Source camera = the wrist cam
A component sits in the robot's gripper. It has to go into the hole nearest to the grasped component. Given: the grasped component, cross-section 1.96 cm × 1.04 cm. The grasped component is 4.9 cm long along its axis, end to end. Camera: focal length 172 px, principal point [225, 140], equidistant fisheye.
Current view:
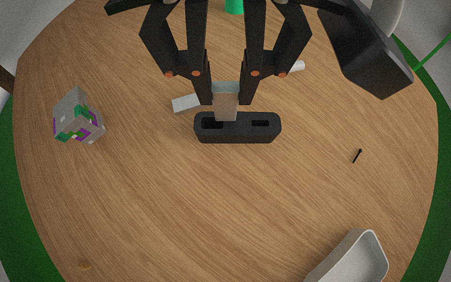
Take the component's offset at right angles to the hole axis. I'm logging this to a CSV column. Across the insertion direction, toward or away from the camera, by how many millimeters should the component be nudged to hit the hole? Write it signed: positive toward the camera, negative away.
2
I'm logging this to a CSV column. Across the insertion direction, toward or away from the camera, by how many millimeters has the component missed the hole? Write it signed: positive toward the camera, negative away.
-2
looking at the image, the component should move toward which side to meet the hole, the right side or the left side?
the left side
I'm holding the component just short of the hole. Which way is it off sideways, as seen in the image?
Right.
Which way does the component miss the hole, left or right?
right
